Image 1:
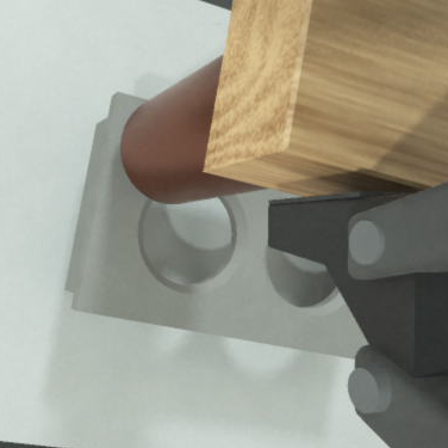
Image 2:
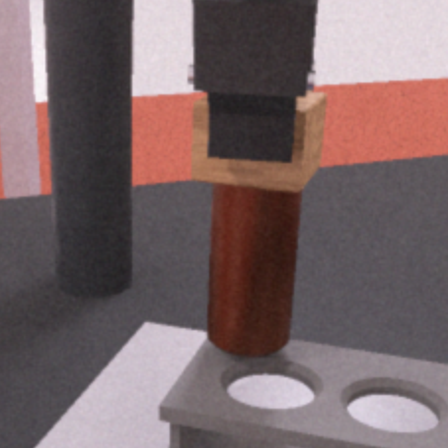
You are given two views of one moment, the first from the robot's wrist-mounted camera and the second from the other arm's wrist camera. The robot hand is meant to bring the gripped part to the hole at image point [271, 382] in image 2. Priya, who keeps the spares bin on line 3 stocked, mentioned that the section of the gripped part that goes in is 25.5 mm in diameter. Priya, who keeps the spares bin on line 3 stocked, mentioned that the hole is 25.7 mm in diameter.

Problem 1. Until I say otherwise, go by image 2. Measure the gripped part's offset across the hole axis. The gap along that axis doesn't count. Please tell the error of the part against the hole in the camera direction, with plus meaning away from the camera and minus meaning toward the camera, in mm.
+20 mm
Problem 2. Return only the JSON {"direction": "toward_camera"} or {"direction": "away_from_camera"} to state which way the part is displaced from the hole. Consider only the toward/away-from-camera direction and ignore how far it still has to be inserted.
{"direction": "away_from_camera"}
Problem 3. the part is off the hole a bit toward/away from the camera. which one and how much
away, 20 mm
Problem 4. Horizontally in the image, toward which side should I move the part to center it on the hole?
The right.
